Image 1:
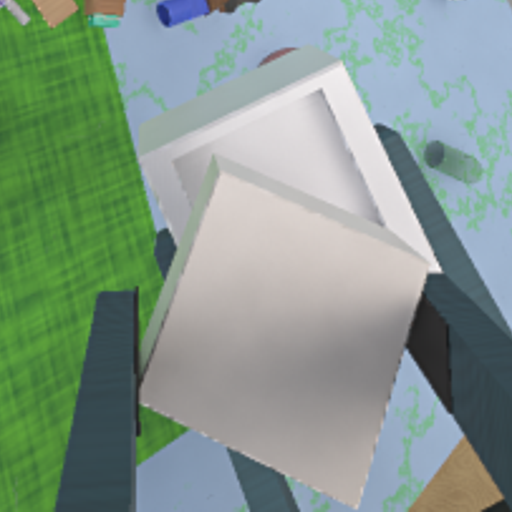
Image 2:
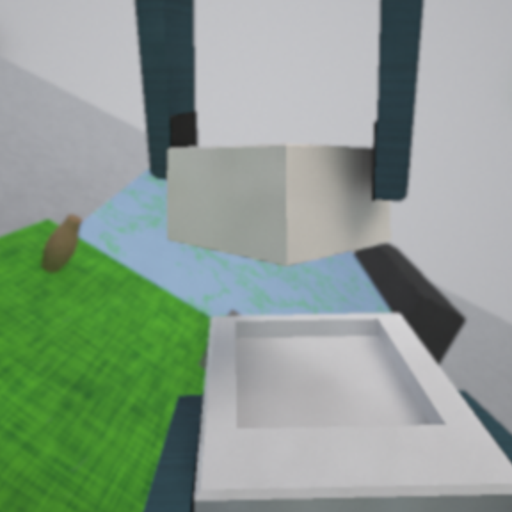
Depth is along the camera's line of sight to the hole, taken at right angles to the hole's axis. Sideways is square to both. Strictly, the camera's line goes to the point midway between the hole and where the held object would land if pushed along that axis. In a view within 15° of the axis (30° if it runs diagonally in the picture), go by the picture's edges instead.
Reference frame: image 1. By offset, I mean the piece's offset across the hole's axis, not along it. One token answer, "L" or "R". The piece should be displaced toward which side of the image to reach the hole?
R
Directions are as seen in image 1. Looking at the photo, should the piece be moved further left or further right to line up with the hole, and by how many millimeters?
Further right, 11.7 mm
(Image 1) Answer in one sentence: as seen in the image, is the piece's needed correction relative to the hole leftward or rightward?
Its needed correction is rightward.
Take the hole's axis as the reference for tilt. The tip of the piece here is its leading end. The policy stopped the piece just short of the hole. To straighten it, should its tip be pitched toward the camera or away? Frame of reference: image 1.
Its tip should be pitched toward the camera.
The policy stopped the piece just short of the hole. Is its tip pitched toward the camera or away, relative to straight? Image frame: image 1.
Its tip is pitched away from the camera.
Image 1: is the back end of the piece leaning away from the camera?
no
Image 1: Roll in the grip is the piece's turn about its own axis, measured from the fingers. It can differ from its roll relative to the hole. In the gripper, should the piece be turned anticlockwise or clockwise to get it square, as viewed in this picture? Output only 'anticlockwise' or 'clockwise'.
anticlockwise
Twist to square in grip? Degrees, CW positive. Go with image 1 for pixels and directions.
-24.8°
